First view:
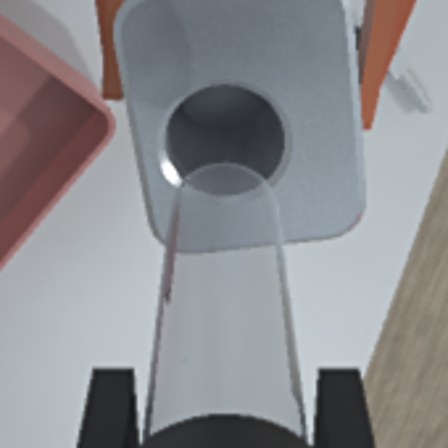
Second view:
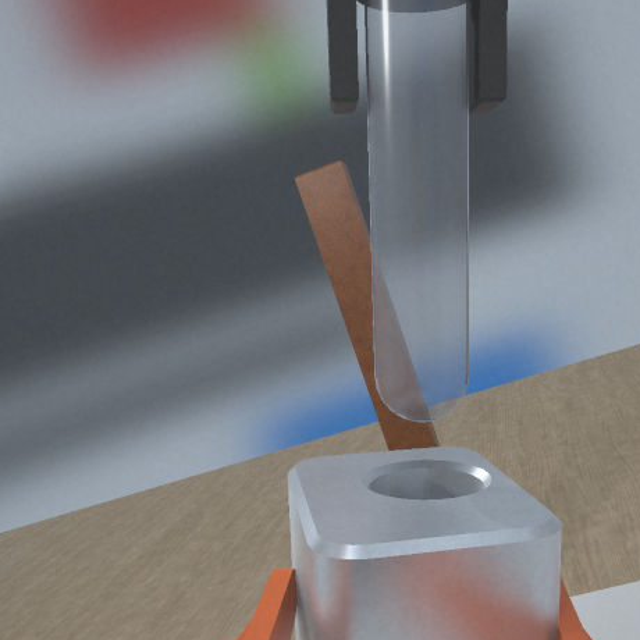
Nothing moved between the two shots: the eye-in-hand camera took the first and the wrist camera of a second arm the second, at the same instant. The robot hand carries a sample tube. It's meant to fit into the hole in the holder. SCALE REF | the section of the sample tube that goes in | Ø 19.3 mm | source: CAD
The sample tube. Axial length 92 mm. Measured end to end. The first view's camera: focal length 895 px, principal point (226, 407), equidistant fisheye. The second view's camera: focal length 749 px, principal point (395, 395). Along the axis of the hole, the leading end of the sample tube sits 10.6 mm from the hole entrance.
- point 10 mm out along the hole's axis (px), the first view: (224, 163)

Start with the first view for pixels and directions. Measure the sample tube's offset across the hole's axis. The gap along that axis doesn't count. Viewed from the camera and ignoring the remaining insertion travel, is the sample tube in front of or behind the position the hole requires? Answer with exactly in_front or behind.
behind
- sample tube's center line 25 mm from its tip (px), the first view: (224, 257)
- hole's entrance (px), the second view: (426, 478)
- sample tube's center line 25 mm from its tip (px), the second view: (420, 298)
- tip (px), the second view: (422, 419)
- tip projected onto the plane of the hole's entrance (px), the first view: (224, 174)
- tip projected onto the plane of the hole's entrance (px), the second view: (423, 469)
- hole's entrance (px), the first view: (224, 144)
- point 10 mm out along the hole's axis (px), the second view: (425, 430)
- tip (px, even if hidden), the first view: (224, 195)

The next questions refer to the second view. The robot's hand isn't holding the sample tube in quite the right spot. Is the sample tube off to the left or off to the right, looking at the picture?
It's off to the left.

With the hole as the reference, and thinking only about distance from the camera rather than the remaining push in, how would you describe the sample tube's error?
Further from the camera than the target

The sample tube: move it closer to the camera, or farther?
Closer
